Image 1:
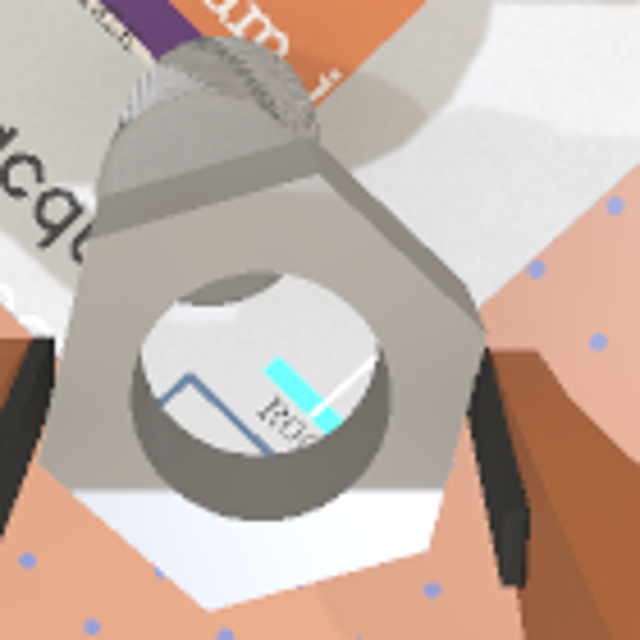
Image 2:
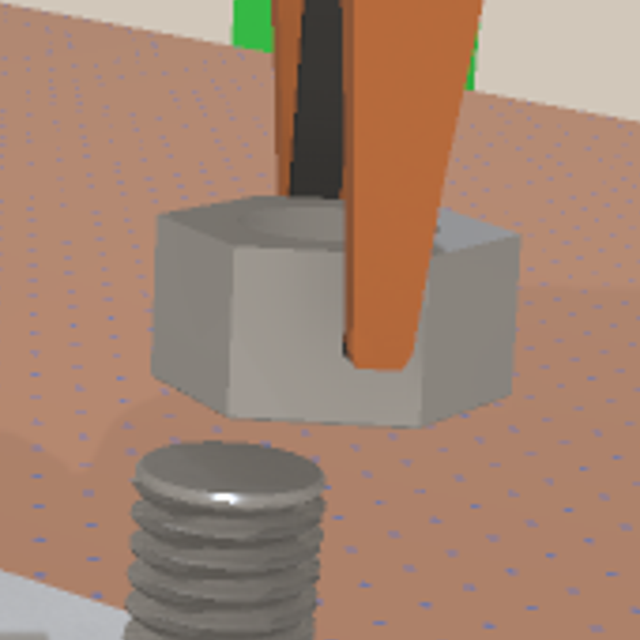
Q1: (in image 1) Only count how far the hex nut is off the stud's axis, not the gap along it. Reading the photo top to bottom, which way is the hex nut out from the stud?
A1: Toward the bottom
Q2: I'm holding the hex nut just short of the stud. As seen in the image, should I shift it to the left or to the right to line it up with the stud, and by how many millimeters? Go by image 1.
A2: To the left, 3.9 mm
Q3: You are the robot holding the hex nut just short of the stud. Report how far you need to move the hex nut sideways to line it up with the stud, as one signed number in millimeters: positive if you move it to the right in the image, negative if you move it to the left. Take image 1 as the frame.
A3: -3.9 mm
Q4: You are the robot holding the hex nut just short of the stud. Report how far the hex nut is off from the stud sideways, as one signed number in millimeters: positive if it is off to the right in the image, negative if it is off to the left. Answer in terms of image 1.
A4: +3.9 mm
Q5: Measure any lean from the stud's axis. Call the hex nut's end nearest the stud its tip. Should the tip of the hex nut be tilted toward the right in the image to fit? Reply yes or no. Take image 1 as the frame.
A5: yes
